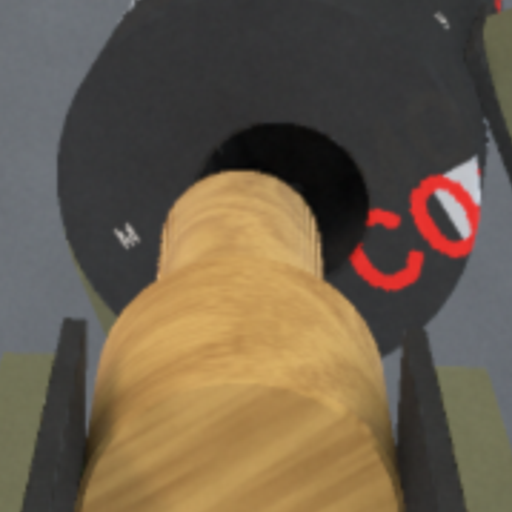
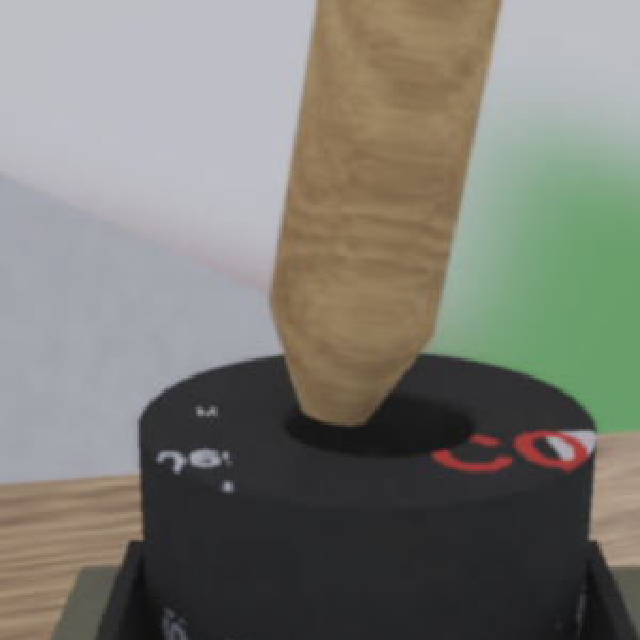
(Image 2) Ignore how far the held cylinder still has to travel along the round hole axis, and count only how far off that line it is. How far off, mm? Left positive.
4.3 mm

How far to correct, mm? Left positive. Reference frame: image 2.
-4.3 mm

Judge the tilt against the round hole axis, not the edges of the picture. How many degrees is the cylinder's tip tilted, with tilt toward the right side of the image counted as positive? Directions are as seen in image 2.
-9.5°

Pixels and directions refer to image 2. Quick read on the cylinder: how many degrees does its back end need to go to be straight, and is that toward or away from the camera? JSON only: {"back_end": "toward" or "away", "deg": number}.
{"back_end": "toward", "deg": 1.6}
